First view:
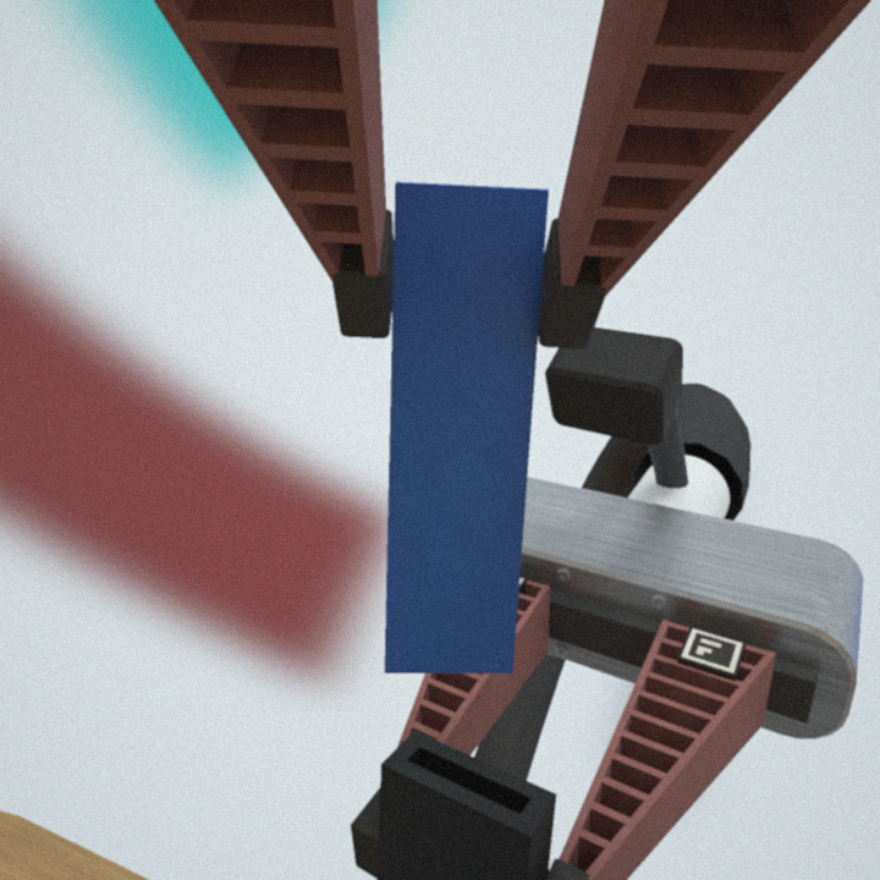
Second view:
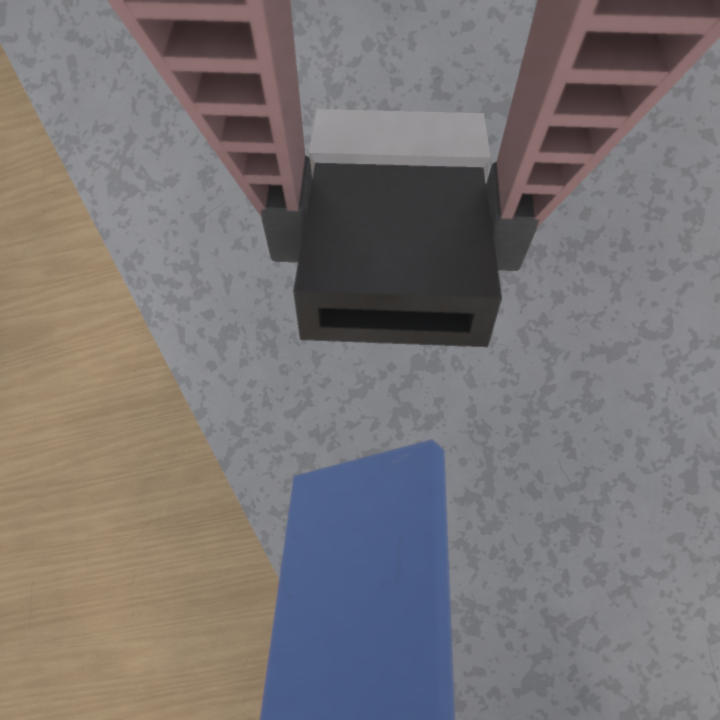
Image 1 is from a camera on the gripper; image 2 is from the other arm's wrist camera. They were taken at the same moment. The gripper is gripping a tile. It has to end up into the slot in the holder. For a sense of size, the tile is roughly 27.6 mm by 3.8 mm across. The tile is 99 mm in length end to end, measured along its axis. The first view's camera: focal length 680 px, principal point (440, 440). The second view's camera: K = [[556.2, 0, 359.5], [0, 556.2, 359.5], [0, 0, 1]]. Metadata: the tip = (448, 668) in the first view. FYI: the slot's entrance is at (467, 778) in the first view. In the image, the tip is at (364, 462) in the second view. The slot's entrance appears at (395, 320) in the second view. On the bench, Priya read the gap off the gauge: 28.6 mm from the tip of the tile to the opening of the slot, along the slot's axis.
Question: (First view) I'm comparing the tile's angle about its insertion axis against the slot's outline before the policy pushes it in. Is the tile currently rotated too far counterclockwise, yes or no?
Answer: Yes.
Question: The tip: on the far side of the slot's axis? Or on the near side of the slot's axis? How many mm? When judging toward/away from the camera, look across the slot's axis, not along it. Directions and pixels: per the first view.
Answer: Near side, 1.1 mm
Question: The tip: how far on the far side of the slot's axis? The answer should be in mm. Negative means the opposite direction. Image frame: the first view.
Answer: -1.1
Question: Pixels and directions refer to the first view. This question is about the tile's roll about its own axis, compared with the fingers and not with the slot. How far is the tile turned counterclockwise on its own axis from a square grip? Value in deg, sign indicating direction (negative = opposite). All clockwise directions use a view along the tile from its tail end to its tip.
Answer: 4.0
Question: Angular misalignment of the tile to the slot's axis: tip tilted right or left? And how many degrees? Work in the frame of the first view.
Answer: Right, 0.4 degrees
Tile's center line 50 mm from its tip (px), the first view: (459, 446)
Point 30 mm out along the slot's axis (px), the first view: (474, 662)
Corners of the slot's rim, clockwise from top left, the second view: (317, 307), (474, 313), (469, 332), (319, 327)
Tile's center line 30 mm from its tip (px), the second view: (353, 666)
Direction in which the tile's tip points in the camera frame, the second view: [0.06, -0.80, 0.60]
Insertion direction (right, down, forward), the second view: [0.05, -0.79, 0.61]
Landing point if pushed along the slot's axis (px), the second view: (371, 331)
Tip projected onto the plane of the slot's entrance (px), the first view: (441, 780)
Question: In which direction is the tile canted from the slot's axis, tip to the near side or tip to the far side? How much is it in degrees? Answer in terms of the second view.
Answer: Near side, 0.3 degrees
